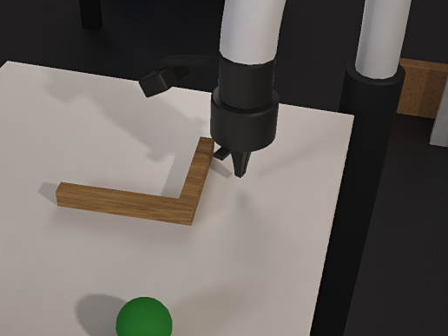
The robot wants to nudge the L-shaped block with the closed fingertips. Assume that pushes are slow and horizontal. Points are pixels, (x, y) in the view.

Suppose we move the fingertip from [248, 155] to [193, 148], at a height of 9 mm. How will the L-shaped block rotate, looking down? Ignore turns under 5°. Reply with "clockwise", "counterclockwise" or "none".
counterclockwise
